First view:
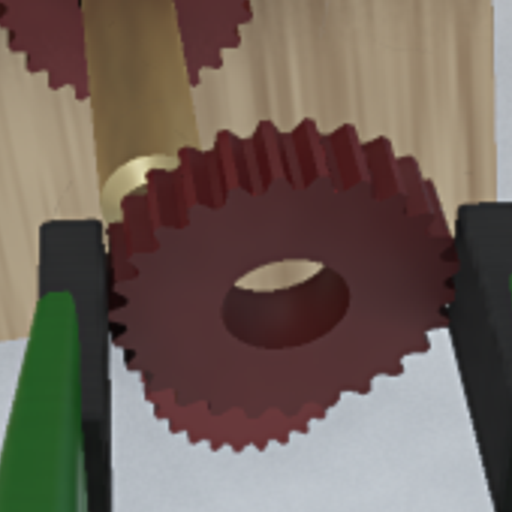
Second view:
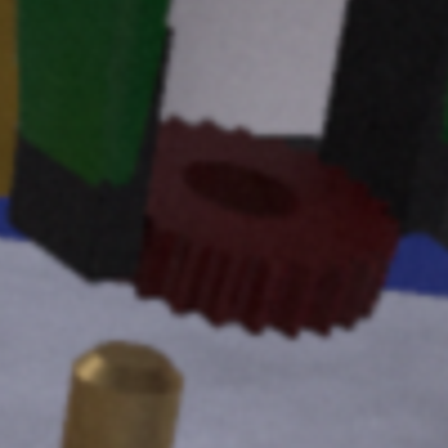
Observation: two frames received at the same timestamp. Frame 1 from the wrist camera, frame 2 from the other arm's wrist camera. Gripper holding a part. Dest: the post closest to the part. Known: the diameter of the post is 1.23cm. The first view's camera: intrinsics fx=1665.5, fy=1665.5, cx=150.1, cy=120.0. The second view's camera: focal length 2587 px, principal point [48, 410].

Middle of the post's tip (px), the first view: [156, 212]
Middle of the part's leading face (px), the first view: [272, 247]
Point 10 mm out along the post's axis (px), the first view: [164, 267]
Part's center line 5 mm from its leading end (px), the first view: [280, 282]
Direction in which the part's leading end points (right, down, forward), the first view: [-0.11, -0.66, 0.74]
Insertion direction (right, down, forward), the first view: [-0.08, -0.53, 0.84]
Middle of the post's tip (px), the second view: [131, 355]
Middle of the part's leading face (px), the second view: [220, 255]
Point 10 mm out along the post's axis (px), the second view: [144, 268]
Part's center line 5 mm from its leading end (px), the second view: [232, 215]
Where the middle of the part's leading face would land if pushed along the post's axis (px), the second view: [205, 340]
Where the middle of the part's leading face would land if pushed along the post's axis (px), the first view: [260, 192]

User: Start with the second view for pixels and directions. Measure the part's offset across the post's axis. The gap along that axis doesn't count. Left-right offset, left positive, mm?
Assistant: -7.8 mm

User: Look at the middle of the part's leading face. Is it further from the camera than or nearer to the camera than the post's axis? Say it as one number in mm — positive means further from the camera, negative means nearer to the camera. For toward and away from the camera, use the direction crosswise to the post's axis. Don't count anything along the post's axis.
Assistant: 8.4

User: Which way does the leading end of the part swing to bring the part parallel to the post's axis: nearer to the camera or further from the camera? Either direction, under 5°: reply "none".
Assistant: Nearer

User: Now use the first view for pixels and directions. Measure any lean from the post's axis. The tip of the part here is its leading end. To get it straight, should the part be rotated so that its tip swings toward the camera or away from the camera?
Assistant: Away from the camera

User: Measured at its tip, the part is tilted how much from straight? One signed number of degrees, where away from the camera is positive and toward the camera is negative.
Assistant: -9.2°
